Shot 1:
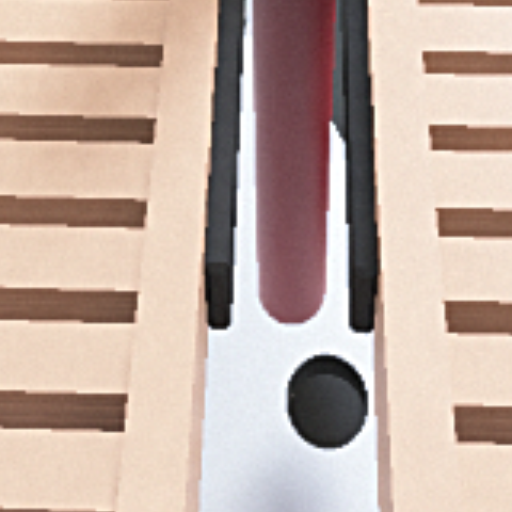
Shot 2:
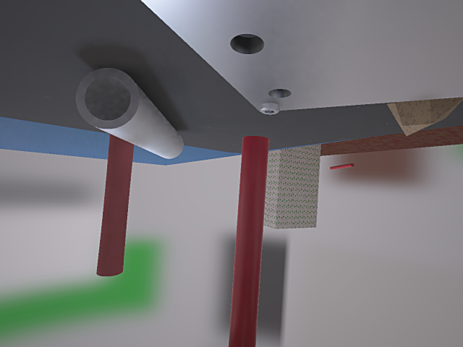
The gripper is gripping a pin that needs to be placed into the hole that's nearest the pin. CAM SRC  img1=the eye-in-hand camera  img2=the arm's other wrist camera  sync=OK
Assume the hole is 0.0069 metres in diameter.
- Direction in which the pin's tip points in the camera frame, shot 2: [0.07, -1.00, 0.04]
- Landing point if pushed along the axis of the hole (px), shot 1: (290, 400)
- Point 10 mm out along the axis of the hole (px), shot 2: (243, 93)
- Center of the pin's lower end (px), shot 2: (255, 138)
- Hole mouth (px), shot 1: (327, 400)
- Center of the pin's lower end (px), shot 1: (291, 287)
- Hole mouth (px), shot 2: (247, 44)

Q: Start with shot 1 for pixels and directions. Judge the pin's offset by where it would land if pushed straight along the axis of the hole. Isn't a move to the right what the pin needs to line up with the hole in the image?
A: Yes

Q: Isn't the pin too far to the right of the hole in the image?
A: No
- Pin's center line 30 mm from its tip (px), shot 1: (293, 51)
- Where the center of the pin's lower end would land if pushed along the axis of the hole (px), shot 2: (262, 45)
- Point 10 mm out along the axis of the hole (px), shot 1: (329, 343)

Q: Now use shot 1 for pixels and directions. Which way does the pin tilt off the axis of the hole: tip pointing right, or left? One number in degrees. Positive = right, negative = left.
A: 0.1
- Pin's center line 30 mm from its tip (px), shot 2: (245, 292)
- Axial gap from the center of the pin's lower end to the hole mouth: 19.0 mm
